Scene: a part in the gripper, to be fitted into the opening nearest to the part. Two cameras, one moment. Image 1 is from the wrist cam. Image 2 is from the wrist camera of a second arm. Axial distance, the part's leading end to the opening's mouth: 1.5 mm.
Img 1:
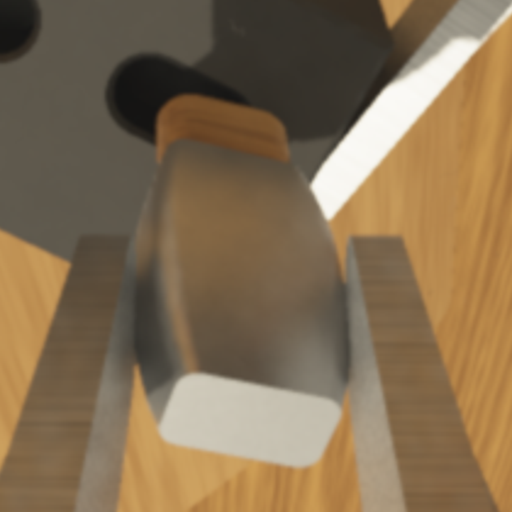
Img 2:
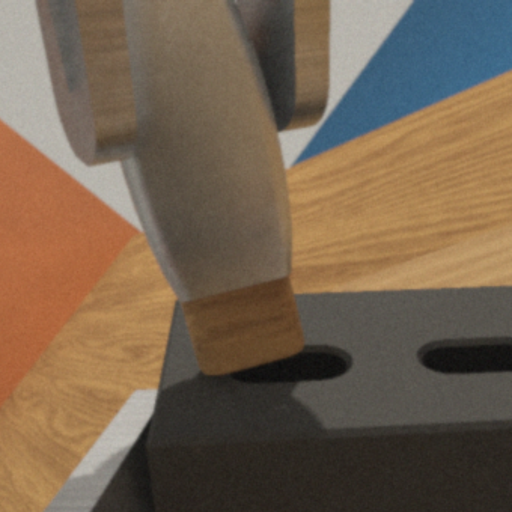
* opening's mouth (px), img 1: [181, 111]
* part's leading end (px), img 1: [221, 128]
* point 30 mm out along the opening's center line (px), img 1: [165, 215]
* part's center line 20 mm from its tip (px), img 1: [232, 240]
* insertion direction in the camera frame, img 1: [0.03, -0.40, 0.91]
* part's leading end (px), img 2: [253, 358]
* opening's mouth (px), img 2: [288, 363]
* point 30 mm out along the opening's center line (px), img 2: [276, 138]
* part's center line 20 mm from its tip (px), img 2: [214, 207]
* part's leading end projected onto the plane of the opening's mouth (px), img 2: [254, 368]
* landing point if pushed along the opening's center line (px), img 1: [221, 123]
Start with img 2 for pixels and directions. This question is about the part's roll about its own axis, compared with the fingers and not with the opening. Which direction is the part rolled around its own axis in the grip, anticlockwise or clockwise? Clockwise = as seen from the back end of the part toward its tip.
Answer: clockwise
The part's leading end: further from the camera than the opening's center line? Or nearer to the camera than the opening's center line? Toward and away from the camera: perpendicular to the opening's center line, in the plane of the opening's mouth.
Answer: nearer
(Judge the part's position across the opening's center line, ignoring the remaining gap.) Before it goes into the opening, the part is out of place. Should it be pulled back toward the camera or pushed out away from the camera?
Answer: Pushed out
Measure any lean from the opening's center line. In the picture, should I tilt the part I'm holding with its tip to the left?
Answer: Yes
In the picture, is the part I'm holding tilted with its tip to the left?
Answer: No
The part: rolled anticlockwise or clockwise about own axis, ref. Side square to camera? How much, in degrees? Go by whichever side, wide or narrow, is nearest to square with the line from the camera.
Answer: 3° anticlockwise
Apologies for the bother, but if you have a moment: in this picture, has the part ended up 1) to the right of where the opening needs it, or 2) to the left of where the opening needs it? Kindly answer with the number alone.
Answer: 2
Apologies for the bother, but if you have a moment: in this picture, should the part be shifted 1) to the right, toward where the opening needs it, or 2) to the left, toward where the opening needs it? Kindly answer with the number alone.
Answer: 1
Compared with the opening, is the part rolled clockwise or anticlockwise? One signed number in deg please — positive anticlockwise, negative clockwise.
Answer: 10
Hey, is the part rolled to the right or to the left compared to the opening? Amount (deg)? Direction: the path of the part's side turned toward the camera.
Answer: 10° right
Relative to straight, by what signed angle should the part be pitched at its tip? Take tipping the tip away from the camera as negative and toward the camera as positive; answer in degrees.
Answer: -11°
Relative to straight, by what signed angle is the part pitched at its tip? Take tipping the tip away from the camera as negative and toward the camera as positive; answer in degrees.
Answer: +11°
